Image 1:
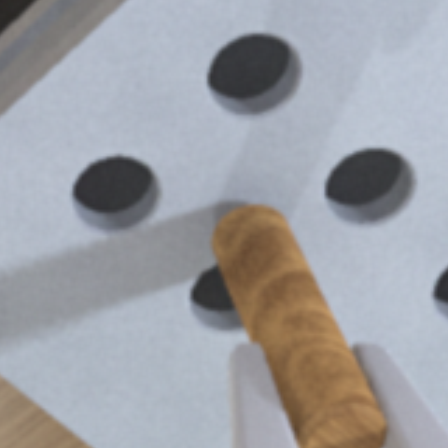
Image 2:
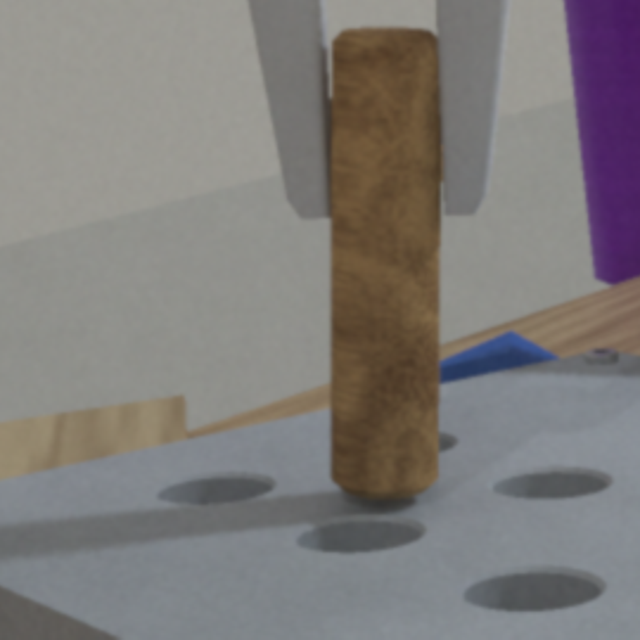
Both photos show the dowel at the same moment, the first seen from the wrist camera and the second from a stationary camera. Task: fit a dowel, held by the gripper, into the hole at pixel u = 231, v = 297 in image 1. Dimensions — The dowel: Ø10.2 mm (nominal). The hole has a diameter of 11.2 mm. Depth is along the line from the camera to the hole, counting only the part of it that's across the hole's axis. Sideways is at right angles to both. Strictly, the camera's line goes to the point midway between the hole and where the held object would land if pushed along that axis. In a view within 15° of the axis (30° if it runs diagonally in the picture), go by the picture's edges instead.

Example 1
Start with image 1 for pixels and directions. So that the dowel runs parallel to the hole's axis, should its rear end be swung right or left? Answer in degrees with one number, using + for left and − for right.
2
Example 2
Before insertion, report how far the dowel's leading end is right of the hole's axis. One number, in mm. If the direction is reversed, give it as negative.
4.9
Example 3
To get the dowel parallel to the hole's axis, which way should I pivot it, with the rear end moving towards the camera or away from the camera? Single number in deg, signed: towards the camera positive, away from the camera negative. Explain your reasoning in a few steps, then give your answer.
If it were straight, the dowel would be seen about 33° from end-on
It's seen about 36° from end-on
Its rear end leans 36 - 33 = 3° away from the camera, so its tip points towards the camera
Answer: 3
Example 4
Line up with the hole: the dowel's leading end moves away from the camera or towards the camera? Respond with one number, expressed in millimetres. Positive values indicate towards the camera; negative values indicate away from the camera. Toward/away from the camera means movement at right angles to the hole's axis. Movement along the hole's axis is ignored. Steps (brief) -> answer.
Image 1: tip at [248, 233], hole at [231, 297]
Image 2: tip at [384, 486], hole at [358, 533]
Let g be the gap along the axis, d the offset away from image 1's camera, and s the offset to the right in image 1
s ≈ 4.9 mm
In image 1 it looks -7.3 mm out along the axis: 0.57 g + 0.82 d - 0.02 s = -7.3
In image 2 it looks 4.2 mm out along the axis: 0.96 g - 0.27 d + 0.06 s = 4.2
Solving: g = 1.3 mm, d = -9.7 mm
Answer: -9.7
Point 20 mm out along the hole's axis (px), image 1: [261, 385]
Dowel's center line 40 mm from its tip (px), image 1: [335, 426]
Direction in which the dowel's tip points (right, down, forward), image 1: [-0.05, -0.56, 0.83]
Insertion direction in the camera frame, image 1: [0.00, -0.53, 0.85]
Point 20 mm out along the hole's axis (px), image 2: [348, 312]
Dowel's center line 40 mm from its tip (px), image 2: [386, 65]
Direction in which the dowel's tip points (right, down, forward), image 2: [-0.01, 0.99, 0.11]
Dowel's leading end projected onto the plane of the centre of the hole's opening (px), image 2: [385, 500]
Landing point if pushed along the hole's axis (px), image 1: [246, 228]
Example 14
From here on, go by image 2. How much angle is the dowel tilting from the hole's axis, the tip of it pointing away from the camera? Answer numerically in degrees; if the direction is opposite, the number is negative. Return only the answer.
2
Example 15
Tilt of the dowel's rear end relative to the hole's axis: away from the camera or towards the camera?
Towards
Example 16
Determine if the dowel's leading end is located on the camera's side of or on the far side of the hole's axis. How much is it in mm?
Far side, 10.7 mm
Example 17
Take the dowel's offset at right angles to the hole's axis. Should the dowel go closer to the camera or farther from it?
Closer
